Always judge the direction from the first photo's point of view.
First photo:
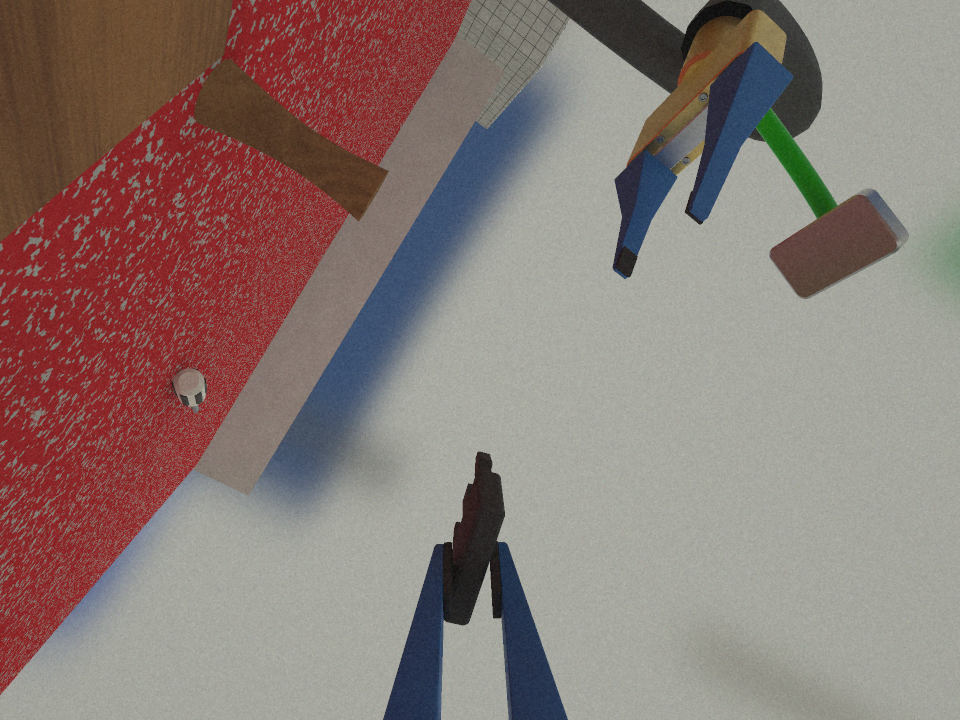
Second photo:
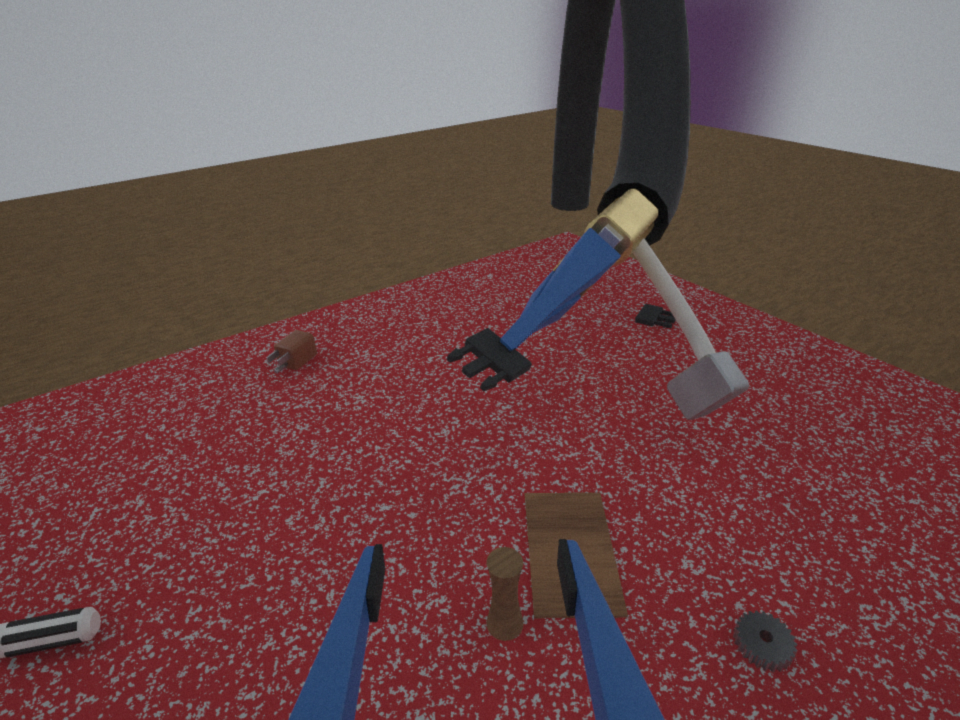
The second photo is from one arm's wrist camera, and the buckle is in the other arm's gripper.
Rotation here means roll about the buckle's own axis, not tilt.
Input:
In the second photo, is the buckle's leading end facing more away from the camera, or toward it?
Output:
toward

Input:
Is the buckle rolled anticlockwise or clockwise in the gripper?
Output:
clockwise
